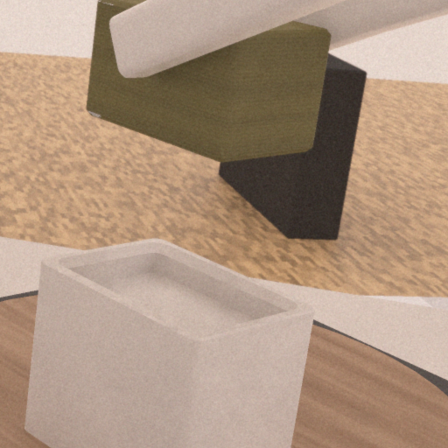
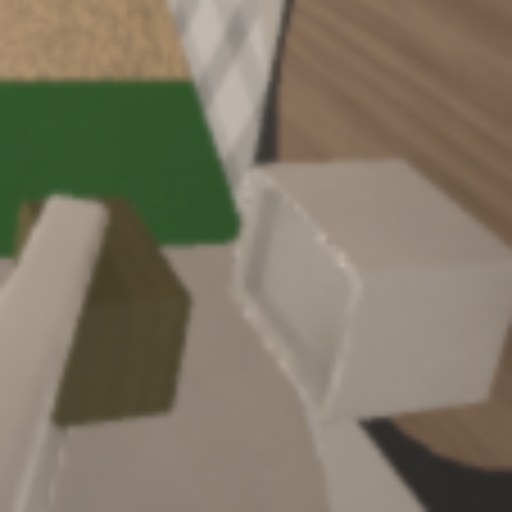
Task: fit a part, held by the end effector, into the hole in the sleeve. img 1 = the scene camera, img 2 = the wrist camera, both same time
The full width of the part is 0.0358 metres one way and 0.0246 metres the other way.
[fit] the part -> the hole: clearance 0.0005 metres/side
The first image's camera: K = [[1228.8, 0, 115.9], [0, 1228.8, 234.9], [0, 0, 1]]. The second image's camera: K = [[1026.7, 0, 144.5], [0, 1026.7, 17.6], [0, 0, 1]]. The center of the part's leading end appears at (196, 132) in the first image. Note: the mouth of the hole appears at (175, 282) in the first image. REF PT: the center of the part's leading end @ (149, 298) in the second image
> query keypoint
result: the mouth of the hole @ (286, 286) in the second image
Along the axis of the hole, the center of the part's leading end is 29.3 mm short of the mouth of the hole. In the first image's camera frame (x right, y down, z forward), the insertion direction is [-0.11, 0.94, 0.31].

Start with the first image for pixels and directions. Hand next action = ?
It's lined up and straight, so push it straight in.
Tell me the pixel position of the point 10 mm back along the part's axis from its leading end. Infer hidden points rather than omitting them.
(203, 78)
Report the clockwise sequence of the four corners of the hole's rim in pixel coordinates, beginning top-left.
(62, 261), (158, 244), (293, 304), (197, 329)
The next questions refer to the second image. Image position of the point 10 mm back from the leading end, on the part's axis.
(98, 302)
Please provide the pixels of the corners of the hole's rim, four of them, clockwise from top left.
(257, 183), (347, 283), (319, 401), (236, 288)
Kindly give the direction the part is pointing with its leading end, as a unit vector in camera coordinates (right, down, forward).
[0.93, 0.02, 0.37]
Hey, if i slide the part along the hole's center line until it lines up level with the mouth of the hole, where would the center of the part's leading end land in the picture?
(286, 286)
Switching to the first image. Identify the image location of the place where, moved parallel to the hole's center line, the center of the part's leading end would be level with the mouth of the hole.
(175, 282)
